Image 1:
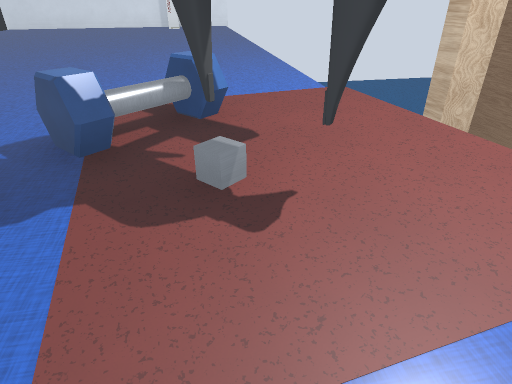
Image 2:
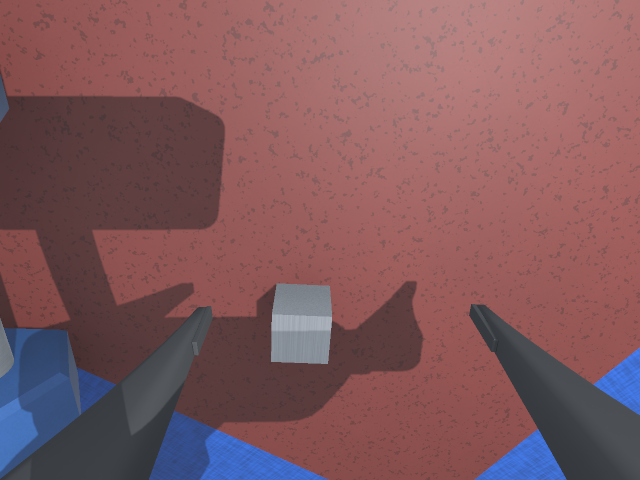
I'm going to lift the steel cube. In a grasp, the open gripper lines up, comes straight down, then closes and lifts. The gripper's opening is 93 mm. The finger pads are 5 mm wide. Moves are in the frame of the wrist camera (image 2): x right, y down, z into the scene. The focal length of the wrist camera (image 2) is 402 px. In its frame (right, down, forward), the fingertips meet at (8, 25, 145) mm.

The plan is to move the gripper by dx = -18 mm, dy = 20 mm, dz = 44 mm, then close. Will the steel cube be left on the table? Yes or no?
No

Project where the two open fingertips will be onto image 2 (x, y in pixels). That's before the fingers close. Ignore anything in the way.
(200, 336) and (397, 334)

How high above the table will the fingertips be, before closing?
12 mm

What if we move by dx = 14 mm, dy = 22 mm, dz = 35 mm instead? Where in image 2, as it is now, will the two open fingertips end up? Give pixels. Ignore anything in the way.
(265, 347) and (472, 345)
